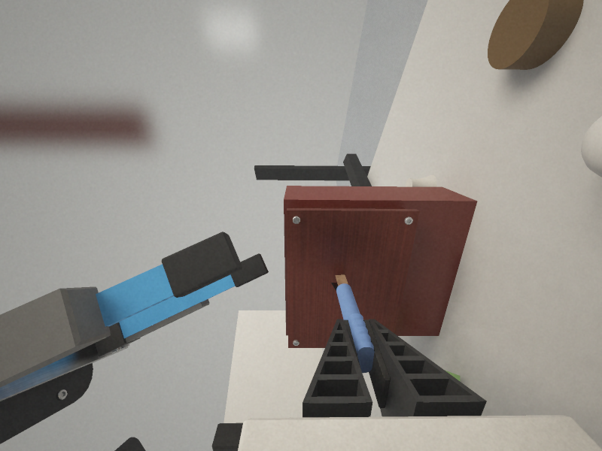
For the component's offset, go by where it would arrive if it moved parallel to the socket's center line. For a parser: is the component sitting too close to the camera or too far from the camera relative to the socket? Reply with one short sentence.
It is too close to the camera.
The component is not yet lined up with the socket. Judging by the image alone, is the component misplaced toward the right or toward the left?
Toward the right
